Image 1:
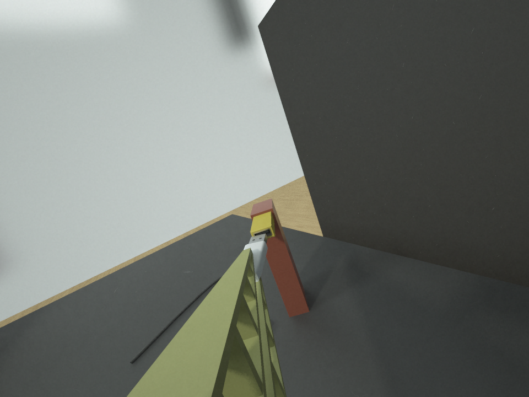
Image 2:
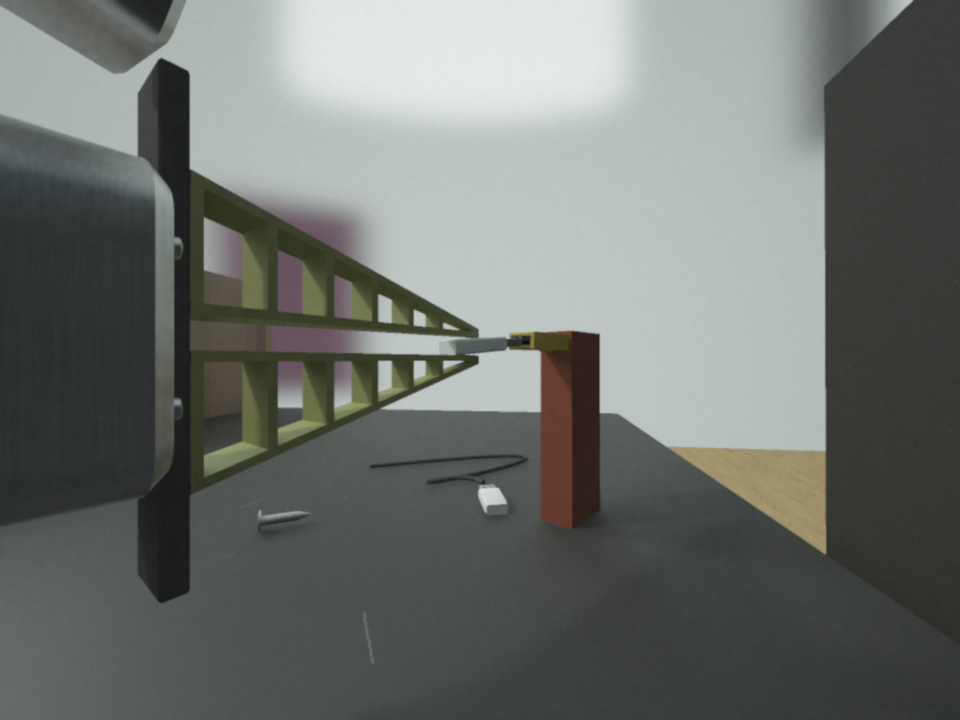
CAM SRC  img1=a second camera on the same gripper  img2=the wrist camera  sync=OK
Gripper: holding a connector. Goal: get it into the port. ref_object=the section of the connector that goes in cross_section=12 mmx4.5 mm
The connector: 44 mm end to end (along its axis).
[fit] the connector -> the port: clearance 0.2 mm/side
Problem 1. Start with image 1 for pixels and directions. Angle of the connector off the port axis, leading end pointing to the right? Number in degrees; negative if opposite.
7

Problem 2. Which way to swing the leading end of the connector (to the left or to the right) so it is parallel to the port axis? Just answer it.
Left

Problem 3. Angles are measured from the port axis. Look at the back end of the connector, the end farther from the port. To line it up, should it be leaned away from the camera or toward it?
Toward it

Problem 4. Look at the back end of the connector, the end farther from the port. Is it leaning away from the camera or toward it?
Away

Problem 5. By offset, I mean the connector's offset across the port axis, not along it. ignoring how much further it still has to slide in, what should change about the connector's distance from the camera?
make it closer

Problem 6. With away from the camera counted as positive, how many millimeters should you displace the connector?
-1.8 mm

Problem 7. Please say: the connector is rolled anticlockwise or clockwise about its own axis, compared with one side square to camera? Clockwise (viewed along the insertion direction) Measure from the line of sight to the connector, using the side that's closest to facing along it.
Anticlockwise

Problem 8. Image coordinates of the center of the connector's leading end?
(259, 237)

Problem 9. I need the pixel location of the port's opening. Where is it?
(262, 234)

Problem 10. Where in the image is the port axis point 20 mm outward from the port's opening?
(262, 246)

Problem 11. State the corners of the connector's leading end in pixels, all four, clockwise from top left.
(251, 236), (265, 233), (267, 238), (253, 241)

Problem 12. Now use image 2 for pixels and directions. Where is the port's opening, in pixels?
(521, 340)

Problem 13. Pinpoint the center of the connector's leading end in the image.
(514, 342)

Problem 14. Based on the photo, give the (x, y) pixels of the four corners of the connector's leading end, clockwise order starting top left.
(506, 338), (521, 337), (522, 346), (506, 346)

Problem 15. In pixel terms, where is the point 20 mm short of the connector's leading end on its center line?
(485, 344)

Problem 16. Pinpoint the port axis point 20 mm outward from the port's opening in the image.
(497, 339)

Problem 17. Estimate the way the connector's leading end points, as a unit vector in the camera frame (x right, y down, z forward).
[0.77, -0.09, 0.63]

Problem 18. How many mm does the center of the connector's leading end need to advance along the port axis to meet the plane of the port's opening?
2.5 mm

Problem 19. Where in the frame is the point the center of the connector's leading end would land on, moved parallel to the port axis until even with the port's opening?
(516, 342)

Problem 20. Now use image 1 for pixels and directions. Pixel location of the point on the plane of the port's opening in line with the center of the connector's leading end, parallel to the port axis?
(259, 236)
